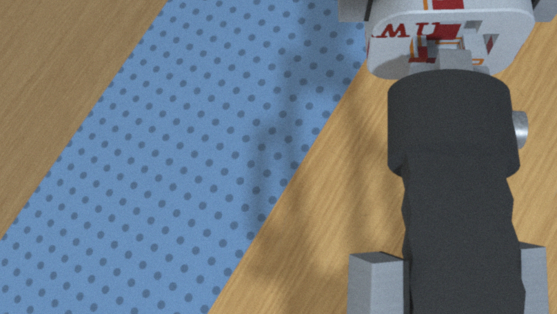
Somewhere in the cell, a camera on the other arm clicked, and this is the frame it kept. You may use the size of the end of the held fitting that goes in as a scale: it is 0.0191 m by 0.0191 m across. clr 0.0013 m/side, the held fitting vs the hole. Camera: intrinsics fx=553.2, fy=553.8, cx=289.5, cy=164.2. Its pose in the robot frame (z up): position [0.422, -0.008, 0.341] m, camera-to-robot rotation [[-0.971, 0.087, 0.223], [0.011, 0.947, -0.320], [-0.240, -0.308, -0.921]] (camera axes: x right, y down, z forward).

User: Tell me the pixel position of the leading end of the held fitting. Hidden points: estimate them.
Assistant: (446, 73)

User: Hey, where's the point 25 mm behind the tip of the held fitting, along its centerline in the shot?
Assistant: (452, 157)

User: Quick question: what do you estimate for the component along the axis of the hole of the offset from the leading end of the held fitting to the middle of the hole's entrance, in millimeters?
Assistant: 8.9

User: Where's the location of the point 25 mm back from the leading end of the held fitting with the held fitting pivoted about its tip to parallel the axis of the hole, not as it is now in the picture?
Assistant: (457, 165)

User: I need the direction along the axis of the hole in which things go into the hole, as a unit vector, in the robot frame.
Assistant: [0.00, -1.00, -0.05]

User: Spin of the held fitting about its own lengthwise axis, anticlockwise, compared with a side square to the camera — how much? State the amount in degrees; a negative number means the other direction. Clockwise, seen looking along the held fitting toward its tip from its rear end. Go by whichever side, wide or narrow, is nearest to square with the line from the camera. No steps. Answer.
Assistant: -14.5

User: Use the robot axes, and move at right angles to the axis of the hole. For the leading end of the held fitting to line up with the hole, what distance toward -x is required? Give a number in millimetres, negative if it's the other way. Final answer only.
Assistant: 2.2

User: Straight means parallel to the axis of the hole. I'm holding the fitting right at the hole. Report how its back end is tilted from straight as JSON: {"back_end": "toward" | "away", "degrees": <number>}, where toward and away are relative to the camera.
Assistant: {"back_end": "toward", "degrees": 9.9}

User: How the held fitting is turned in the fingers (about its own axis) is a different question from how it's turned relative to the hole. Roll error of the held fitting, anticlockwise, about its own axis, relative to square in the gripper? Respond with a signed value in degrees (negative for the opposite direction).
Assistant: 18.5

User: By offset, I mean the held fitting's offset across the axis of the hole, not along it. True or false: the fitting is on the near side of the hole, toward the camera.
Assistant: True

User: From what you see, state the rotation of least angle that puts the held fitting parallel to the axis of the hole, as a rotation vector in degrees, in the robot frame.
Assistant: [-10, 0, 3]

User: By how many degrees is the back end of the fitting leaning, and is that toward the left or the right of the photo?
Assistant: 1.9°, toward the left.

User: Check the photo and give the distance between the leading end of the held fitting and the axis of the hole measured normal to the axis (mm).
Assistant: 2.8
